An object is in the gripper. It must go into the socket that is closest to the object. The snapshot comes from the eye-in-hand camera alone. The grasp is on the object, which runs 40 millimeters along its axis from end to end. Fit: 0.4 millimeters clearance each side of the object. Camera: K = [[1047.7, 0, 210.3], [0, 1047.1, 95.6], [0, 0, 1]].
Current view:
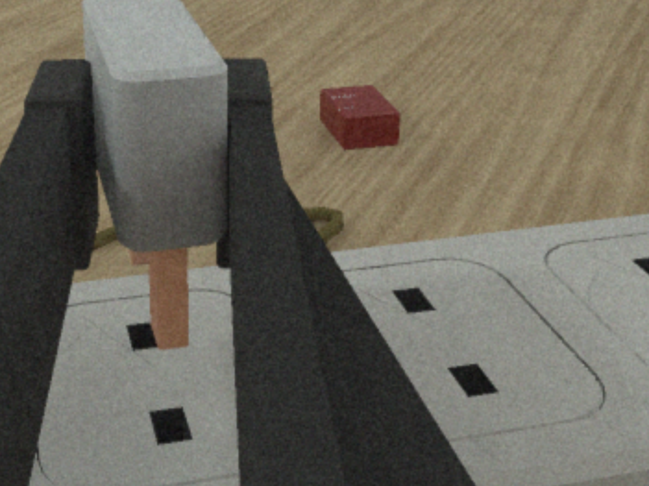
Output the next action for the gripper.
It's lined up and straight, so slide it straight in.

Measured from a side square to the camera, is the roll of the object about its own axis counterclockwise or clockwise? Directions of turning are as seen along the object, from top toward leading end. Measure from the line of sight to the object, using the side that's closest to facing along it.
counterclockwise

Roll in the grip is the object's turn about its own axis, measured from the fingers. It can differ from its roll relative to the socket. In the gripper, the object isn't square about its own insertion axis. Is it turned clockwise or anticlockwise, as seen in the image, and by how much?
anticlockwise, 12°

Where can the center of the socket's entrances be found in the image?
x=156, y=377

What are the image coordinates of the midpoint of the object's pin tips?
x=155, y=293

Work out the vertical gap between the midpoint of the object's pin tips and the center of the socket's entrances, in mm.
15 mm

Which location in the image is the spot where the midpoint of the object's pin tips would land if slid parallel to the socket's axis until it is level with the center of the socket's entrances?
x=157, y=379

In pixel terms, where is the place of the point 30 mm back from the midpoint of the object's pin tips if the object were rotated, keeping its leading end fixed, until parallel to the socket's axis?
x=149, y=96
